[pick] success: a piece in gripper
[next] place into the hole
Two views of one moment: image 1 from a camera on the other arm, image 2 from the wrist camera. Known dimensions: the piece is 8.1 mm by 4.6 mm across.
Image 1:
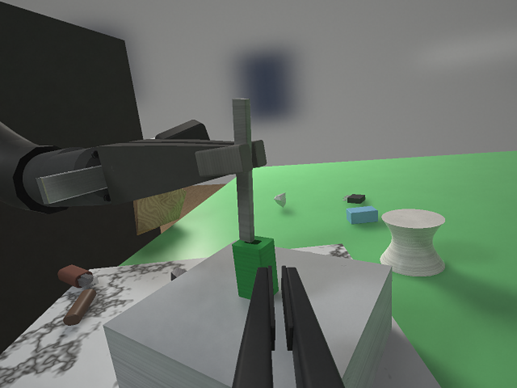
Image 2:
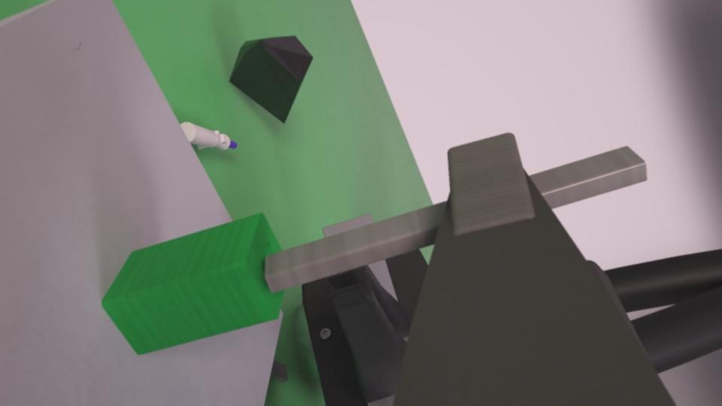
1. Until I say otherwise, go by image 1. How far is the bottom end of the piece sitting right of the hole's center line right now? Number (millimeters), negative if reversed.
-3
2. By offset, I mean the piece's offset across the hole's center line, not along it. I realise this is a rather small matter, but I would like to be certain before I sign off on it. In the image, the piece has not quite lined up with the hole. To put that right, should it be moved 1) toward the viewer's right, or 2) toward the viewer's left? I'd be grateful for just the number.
1
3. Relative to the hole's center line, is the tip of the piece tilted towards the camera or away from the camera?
Away
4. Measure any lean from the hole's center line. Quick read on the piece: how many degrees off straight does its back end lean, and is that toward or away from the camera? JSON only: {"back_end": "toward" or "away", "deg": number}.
{"back_end": "toward", "deg": 6.9}
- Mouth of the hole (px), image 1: (252, 241)
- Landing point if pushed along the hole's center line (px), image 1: (247, 240)
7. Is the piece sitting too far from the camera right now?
Yes
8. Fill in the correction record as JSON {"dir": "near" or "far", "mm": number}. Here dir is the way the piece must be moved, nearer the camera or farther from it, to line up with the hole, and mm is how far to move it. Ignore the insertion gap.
{"dir": "near", "mm": 3}
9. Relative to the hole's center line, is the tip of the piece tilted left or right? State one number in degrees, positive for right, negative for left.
-3.9
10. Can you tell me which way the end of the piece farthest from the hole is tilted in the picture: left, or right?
Right
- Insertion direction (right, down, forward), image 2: [-0.94, 0.28, 0.19]
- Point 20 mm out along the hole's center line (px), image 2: (359, 238)
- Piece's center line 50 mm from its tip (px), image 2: (506, 202)
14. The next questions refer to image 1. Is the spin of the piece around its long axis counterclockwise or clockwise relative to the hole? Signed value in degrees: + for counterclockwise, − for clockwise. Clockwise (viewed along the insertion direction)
2.0
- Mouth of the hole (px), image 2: (269, 263)
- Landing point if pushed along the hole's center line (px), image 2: (266, 274)
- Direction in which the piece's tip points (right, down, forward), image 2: [-0.95, 0.29, 0.06]
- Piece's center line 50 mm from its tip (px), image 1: (243, 152)
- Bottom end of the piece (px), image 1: (247, 239)
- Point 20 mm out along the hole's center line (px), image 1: (249, 207)
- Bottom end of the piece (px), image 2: (269, 274)
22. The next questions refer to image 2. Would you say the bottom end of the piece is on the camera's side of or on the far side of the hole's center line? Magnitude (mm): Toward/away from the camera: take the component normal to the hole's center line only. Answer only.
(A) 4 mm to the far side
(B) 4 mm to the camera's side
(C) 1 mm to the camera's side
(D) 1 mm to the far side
B
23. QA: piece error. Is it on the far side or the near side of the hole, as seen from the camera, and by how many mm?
Near side, 4 mm
